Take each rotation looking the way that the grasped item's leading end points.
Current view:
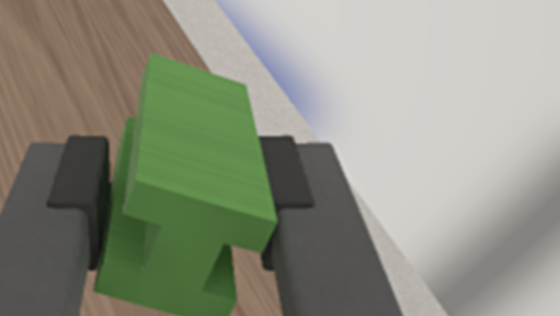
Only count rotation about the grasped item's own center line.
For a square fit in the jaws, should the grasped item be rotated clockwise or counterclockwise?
Counterclockwise
